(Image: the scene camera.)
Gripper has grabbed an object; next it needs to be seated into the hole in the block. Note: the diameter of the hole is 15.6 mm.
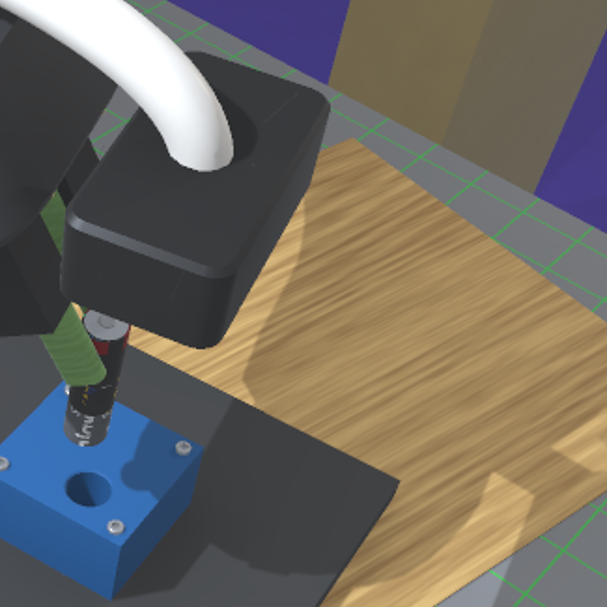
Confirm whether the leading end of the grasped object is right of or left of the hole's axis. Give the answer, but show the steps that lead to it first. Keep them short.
Bottom at (85, 429), hole at (88, 488)
Gap along the axis ≈ 28.5 mm
Pushed straight in, it lands at (77, 488)
Its miss has a component of 11.3 px left
Scale that way ≈ 2.96 px/mm
Offset = 11.3 / 2.96 = 3.8 mm
=> Left
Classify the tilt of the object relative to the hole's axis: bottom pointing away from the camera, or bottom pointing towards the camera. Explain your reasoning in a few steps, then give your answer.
If it were straight, the object would be seen about 44° from end-on
It's seen about 38° from end-on
Its rear end leans 44 - 38 = 6° towards the camera, so its bottom points away from the camera
=> Away
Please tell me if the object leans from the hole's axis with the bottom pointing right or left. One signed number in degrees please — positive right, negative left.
-2
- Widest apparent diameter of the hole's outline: 46 px
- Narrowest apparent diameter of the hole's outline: 34 px
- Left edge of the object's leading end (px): (63, 425)
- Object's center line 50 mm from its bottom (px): (106, 322)
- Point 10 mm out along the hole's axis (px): (91, 468)
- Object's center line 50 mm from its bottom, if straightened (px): (101, 307)
